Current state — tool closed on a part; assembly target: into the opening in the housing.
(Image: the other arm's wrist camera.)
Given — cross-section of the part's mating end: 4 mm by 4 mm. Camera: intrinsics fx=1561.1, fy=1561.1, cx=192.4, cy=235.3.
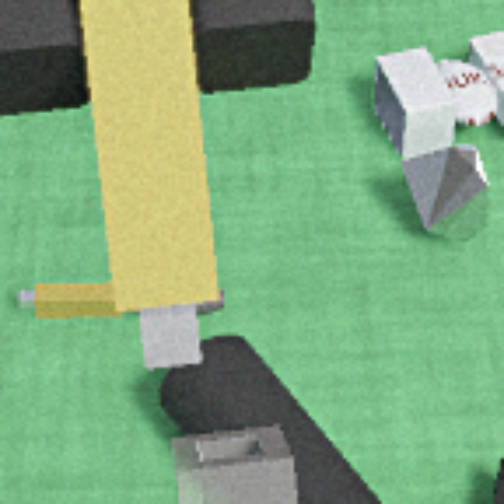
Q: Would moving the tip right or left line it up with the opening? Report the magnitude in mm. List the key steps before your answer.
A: Tip at [172, 359], opening at [229, 447]
Gap along the axis ≈ 6.5 mm
Pushed straight in, it lands at [181, 446]
Its miss has a component of 47.9 px left
Scale that way ≈ 13.85 px/mm
Offset = 47.9 / 13.85 = 3.5 mm
Answer: 3.5 mm right

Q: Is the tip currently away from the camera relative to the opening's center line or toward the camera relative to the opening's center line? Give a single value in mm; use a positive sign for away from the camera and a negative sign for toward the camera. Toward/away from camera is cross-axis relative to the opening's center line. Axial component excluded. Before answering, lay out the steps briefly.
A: Tip at [172, 359], opening at [229, 447]
Gap along the axis ≈ 6.5 mm
Pushed straight in, it lands at [181, 446]
Its miss has a component of 6.5 px away from the camera
Scale that way ≈ 4.04 px/mm
Offset = 6.5 / 4.04 = 1.6 mm
Answer: 1.6

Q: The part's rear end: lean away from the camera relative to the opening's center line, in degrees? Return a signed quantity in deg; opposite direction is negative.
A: 0

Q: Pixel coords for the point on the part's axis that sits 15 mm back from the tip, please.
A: [149, 153]

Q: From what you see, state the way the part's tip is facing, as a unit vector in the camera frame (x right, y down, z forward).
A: [0.10, 0.98, 0.16]

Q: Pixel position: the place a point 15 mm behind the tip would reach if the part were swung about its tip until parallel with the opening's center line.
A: [149, 153]
